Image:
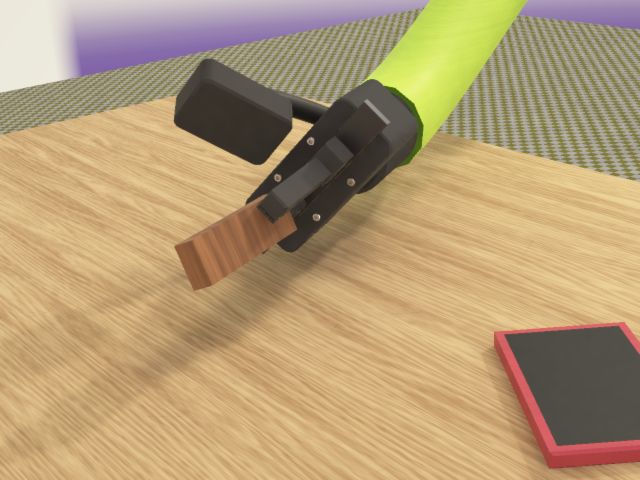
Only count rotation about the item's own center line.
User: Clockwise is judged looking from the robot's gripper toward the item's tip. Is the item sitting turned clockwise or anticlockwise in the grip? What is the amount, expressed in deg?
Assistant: 23 degrees anticlockwise
